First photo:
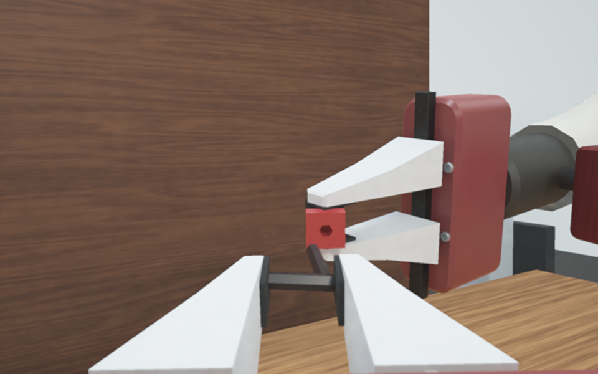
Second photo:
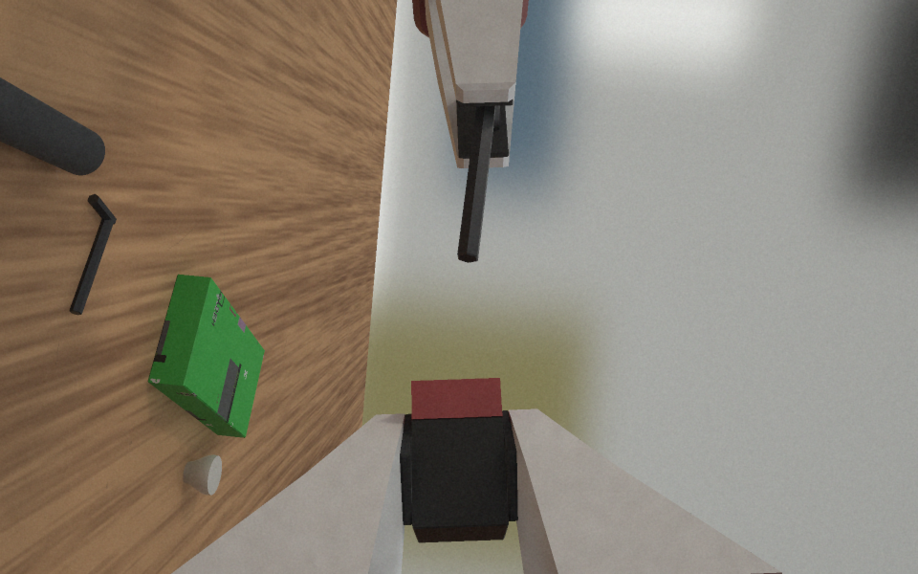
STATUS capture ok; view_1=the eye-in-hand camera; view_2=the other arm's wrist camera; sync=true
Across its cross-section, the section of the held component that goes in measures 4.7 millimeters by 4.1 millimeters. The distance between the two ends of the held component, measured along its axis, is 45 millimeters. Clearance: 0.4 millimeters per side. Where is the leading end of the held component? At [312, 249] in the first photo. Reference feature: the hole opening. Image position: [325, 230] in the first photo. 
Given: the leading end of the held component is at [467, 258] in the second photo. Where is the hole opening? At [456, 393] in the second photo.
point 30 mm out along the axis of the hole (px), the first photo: [330, 258]
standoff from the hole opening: 30.1 mm
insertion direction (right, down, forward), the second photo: [0.03, 0.90, -0.44]
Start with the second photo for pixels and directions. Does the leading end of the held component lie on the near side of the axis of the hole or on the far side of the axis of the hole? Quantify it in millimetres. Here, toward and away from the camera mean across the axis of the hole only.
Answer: far side, 6.1 mm
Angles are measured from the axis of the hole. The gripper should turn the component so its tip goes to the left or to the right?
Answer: So the tip goes to the right.
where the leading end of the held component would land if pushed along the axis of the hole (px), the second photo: [473, 403]
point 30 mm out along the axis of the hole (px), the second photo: [451, 245]
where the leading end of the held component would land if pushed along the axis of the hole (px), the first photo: [310, 223]
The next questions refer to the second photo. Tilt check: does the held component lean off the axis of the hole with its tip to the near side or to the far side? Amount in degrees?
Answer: far side, 3 degrees
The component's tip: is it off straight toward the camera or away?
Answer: Away, by 3°.
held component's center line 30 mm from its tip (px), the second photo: [483, 133]
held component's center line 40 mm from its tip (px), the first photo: [325, 280]
